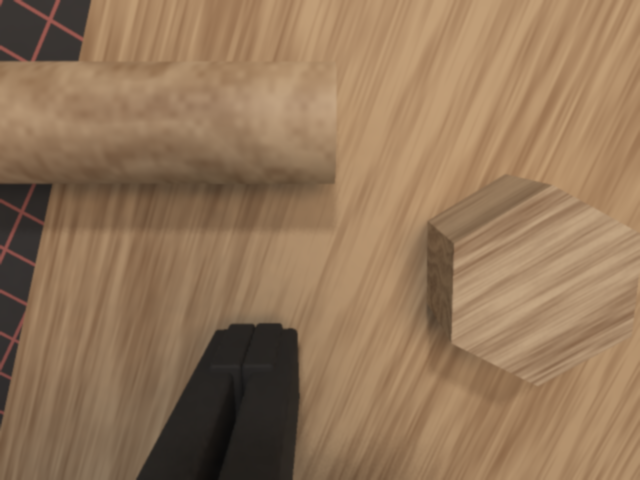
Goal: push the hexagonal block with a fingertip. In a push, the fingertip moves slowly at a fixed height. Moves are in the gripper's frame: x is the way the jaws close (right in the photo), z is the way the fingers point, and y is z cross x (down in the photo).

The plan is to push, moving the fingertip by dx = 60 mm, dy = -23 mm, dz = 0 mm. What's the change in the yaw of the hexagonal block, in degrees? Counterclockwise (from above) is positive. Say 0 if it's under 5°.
0
